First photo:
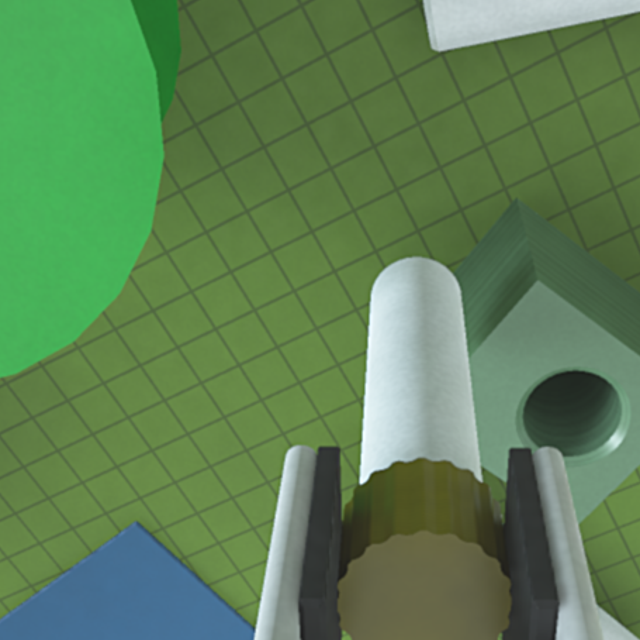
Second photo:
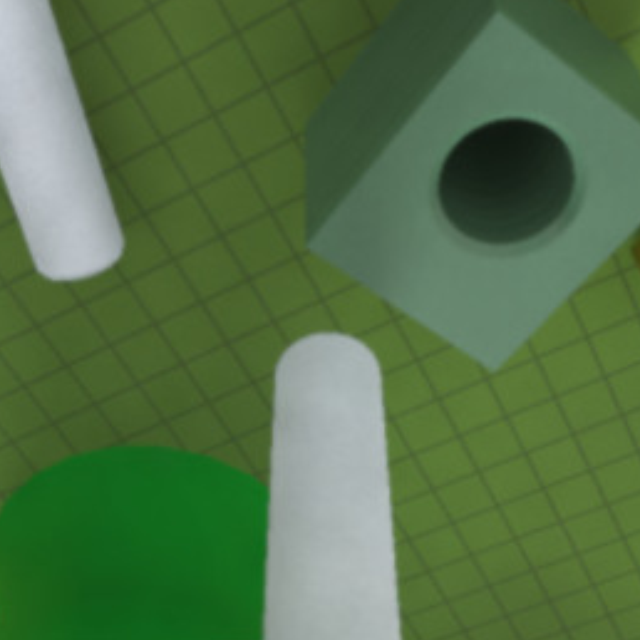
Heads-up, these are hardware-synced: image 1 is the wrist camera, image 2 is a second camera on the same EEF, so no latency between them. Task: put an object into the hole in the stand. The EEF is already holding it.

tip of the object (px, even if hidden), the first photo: [416, 297]
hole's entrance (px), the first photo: [573, 418]
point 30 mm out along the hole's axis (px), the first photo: [601, 528]
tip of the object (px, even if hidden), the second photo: [327, 373]
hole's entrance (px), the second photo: [507, 187]
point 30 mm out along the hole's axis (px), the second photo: [547, 322]
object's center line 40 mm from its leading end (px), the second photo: [330, 587]
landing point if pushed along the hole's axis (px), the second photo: [327, 373]
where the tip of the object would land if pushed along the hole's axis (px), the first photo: [416, 296]
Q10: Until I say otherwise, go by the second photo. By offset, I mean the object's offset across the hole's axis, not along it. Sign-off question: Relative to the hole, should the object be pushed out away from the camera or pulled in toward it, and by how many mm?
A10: In toward the camera, 21 mm
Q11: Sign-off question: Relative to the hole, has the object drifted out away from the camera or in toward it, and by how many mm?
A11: Out away from the camera, 21 mm
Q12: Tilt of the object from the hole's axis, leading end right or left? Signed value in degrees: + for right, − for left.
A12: 0
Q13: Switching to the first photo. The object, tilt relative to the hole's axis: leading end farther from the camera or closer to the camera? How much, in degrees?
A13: 0 degrees
